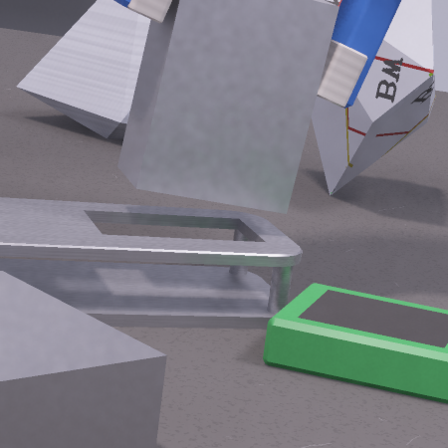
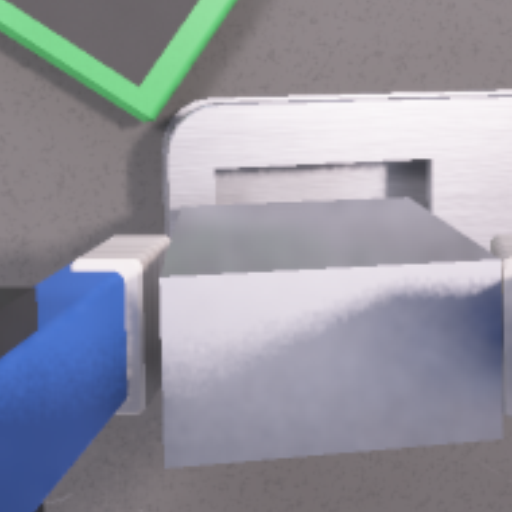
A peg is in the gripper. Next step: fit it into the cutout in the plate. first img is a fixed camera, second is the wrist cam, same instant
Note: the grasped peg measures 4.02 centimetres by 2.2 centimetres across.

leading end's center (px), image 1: (202, 190)
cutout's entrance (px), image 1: (174, 226)
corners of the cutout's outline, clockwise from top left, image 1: (83, 210), (239, 218), (266, 242), (102, 234)
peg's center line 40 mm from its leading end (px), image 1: (237, 41)
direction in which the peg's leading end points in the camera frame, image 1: [-0.26, 0.94, 0.20]
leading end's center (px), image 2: (298, 263)
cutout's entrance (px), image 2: (328, 225)
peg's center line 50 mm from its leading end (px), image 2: (332, 347)
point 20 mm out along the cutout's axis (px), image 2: (354, 248)
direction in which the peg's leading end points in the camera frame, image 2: [-0.17, -0.04, 0.98]
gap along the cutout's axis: 8.9 mm
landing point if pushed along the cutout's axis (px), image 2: (289, 252)
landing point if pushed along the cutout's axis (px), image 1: (197, 223)
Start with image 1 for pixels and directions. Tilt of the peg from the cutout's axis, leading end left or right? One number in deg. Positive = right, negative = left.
-6
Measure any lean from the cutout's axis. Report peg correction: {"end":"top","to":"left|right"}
{"end":"top","to":"left"}
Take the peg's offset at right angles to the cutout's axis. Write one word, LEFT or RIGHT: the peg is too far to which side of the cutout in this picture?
RIGHT
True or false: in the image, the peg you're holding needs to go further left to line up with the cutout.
True
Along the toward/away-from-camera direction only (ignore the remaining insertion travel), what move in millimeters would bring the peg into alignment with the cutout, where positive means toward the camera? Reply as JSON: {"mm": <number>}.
{"mm": 6.5}
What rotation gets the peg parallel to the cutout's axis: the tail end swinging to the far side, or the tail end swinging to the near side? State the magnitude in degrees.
0 degrees
